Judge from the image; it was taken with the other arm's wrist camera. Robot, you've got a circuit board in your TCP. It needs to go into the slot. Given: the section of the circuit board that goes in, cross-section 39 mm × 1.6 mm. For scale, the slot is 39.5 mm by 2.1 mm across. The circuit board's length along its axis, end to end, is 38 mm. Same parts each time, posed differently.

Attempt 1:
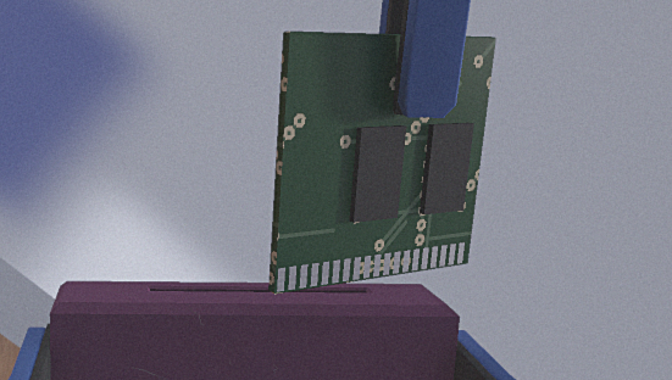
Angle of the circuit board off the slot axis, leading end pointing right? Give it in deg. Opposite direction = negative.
0
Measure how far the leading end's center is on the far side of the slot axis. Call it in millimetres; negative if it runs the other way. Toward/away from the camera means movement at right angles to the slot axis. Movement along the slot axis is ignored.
-8.9
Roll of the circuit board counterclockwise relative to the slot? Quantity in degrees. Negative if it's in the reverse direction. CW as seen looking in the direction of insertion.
+23
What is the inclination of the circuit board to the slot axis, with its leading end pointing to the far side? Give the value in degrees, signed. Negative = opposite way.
+1
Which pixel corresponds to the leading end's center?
[374, 276]
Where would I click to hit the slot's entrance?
[259, 289]

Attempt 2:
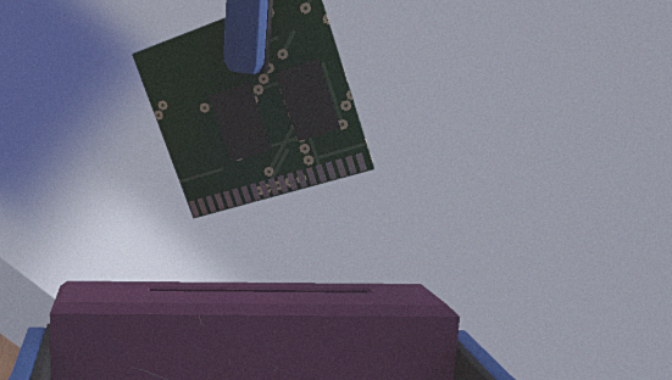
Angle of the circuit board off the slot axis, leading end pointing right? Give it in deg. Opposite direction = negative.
+21
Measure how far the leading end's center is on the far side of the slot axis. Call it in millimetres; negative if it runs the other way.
+22.2
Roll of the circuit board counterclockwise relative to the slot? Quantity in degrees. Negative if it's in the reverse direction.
-20
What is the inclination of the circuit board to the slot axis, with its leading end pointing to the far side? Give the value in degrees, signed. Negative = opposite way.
+5
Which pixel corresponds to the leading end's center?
[279, 194]
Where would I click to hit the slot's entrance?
[259, 289]

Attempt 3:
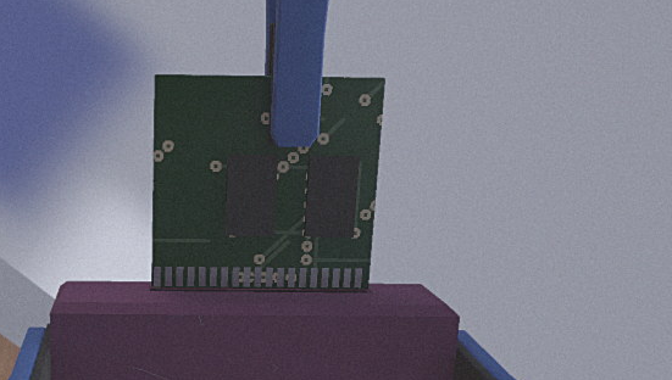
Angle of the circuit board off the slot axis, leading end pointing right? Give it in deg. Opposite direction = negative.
0
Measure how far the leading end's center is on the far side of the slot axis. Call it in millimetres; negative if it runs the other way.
0.0
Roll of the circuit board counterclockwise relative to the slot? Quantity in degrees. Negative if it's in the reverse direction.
0
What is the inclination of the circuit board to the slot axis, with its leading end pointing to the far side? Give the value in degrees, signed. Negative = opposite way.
0
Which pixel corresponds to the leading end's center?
[259, 287]
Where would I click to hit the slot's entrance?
[259, 289]

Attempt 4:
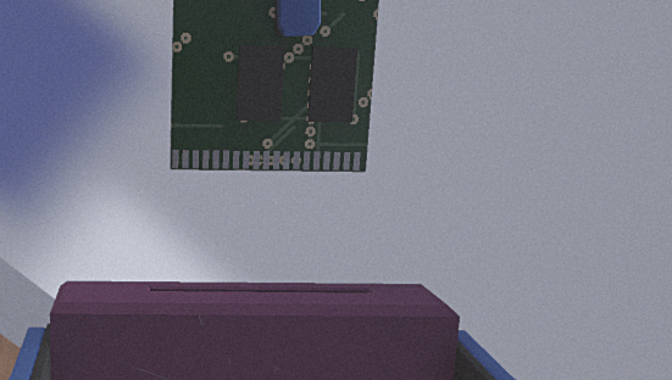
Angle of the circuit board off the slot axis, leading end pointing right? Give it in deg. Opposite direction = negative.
0
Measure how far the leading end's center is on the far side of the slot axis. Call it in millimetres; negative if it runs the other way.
+17.3
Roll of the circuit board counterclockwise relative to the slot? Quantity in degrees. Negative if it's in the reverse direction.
0
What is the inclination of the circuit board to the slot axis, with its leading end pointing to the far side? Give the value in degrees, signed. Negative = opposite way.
0
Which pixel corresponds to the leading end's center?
[267, 170]
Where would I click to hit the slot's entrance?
[259, 289]

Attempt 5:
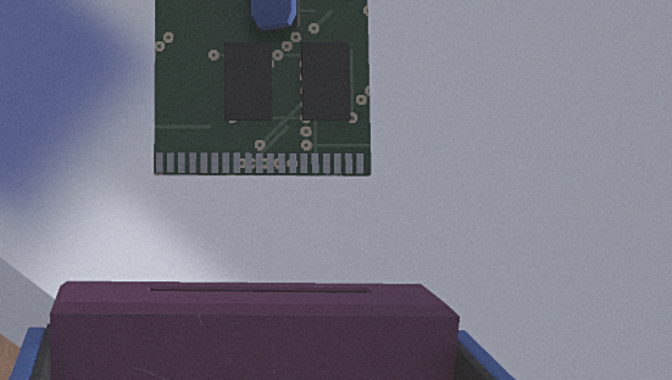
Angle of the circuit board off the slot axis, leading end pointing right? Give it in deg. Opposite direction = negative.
+3
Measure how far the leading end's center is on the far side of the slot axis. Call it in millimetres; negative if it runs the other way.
+4.4
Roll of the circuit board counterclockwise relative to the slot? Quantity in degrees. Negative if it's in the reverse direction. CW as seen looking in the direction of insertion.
-3
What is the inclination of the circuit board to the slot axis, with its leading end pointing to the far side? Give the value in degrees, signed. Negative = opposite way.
-16
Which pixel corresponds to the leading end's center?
[261, 175]
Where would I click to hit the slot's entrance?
[259, 289]

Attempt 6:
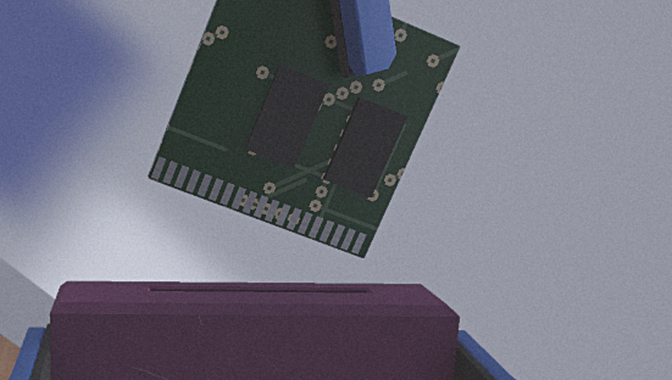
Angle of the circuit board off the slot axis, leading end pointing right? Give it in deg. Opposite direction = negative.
-20
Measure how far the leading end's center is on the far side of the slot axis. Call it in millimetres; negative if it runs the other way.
-7.8
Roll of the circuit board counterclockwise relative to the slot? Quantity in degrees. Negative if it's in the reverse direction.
+3
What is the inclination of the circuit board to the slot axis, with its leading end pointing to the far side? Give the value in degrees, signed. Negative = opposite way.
-5
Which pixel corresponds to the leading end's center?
[257, 218]
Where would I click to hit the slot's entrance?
[259, 289]

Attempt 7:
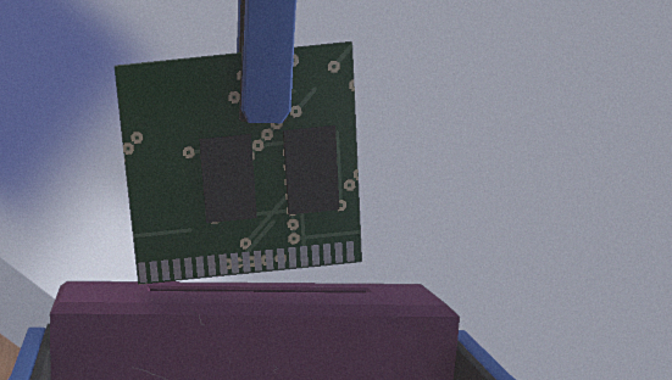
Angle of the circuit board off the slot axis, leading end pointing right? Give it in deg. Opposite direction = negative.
+7
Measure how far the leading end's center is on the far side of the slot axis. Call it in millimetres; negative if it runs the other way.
-3.7
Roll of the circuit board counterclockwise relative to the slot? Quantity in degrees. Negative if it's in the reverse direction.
0
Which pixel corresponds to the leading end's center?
[249, 272]
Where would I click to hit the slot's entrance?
[259, 289]
